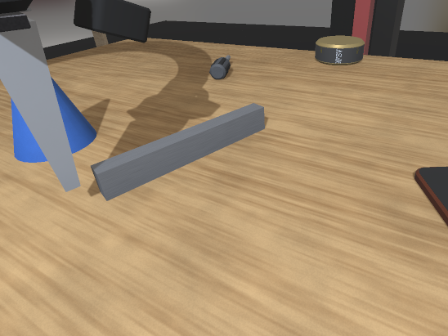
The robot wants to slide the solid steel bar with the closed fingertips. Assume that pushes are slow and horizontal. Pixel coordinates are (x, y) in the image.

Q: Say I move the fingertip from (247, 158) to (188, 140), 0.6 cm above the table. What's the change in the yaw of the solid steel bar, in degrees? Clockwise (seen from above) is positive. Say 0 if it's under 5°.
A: -22
